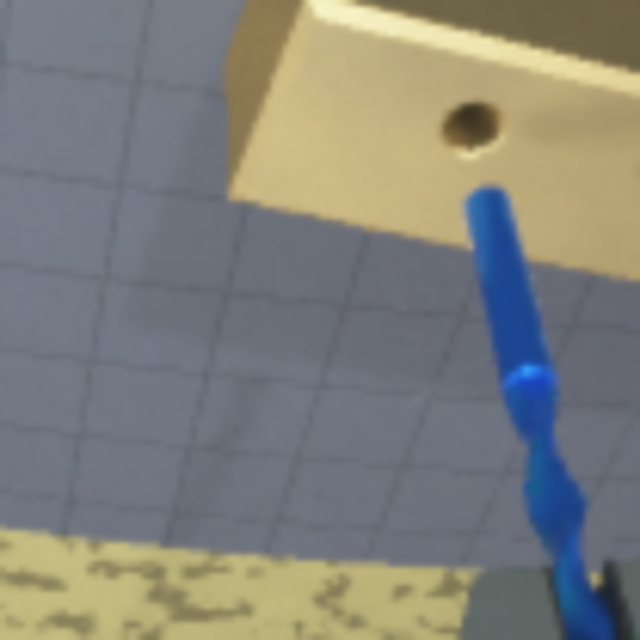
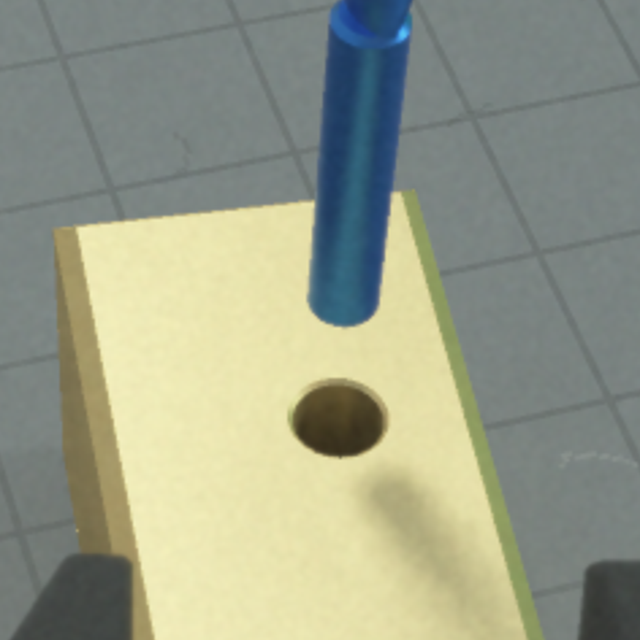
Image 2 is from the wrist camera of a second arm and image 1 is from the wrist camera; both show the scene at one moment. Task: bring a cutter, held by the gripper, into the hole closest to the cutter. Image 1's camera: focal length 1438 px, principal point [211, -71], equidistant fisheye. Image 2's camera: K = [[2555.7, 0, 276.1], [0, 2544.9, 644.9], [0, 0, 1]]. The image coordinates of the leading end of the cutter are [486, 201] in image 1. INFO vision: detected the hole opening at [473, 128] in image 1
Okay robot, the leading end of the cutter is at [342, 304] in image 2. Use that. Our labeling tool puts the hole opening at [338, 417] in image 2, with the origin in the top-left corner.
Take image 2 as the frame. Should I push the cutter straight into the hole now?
Yes. It's lined up and straight, so guide it straight in.

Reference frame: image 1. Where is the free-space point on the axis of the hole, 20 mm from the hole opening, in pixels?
[498, 229]

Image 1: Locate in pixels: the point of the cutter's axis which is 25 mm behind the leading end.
[521, 348]

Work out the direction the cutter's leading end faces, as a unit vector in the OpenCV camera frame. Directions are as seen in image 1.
[0.00, -0.48, 0.88]

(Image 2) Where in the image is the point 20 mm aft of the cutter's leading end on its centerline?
[360, 126]

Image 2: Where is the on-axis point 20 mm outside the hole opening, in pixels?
[354, 260]

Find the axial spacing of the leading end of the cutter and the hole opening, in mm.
14.3 mm

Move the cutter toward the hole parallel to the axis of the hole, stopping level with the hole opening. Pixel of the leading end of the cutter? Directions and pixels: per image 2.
[331, 414]

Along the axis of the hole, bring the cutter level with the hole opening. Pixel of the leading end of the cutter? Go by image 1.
[468, 131]
